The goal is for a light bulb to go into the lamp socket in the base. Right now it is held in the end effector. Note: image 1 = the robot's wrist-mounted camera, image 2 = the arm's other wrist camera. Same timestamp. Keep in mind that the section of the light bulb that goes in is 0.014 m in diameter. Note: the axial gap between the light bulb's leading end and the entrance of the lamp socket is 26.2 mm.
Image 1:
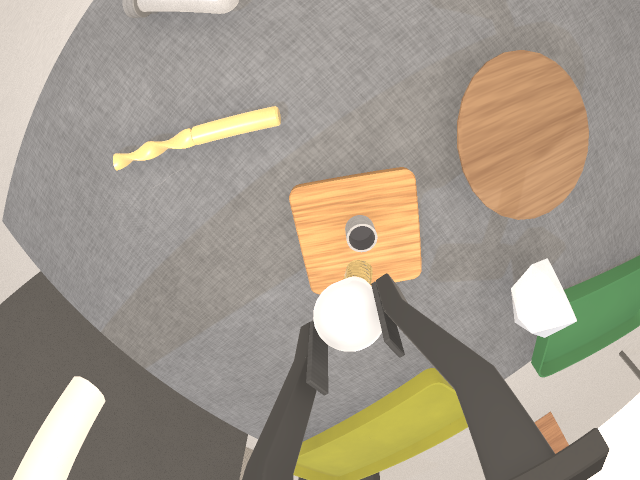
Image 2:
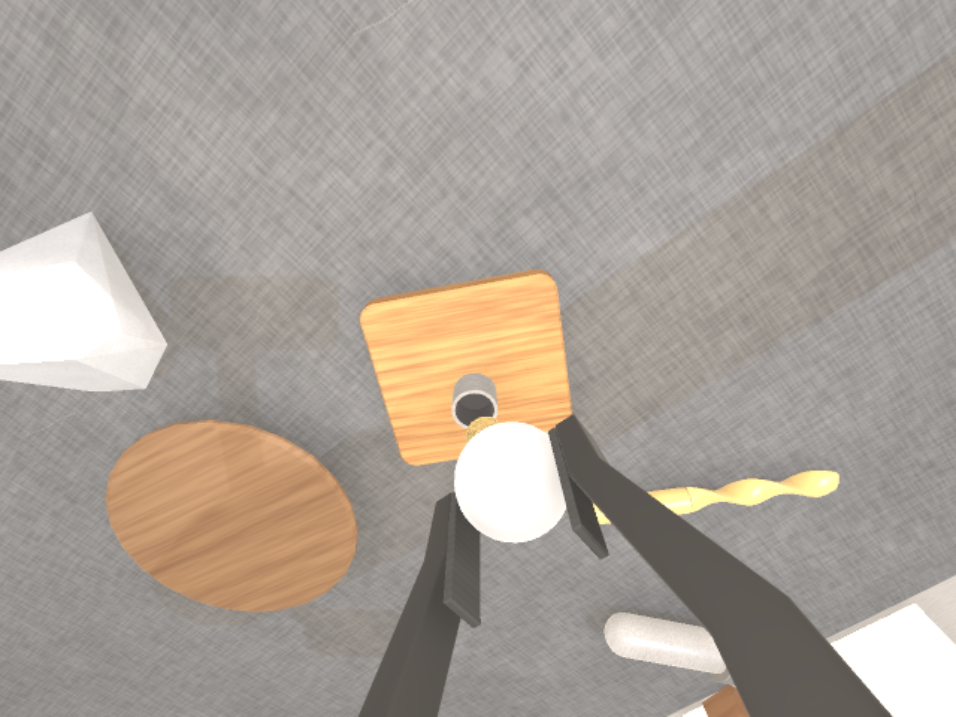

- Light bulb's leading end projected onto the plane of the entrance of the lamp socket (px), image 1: (355, 247)
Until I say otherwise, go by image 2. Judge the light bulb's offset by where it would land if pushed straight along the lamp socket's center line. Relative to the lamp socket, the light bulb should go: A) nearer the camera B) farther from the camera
B
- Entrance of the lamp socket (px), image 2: (474, 410)
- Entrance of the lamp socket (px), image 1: (362, 238)
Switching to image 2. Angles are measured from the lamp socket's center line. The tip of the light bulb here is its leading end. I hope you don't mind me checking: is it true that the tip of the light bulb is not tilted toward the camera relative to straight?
Yes
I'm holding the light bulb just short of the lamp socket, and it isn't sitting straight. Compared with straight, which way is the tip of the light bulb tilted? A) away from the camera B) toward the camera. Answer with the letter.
A
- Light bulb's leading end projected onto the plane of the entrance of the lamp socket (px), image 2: (483, 397)
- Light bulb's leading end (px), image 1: (359, 269)
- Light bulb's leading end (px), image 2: (484, 434)
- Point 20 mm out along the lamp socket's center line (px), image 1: (365, 253)
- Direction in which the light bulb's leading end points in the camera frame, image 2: [-0.22, -0.23, 0.95]
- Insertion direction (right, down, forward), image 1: [0.00, -0.40, 0.92]
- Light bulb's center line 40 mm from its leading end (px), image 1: (346, 329)
